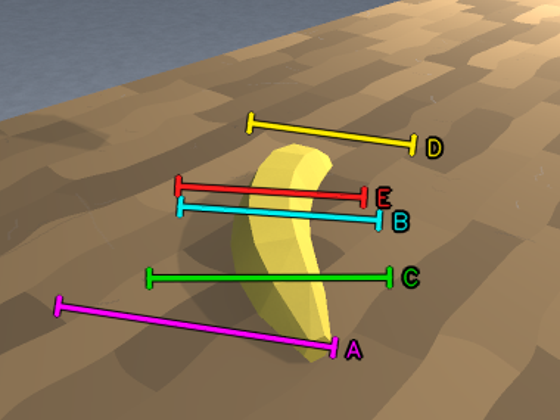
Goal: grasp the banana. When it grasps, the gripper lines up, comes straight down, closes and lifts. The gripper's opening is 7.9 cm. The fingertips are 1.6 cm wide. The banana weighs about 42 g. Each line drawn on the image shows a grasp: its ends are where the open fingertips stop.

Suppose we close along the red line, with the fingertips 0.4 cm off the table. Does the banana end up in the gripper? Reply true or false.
true
